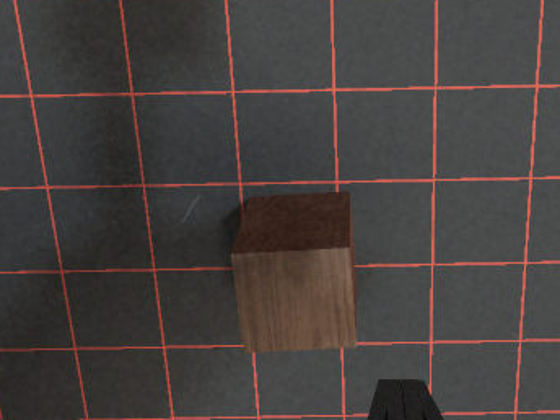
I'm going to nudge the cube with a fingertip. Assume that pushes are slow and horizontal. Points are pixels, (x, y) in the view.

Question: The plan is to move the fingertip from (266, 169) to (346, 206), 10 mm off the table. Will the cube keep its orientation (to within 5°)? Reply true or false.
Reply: false
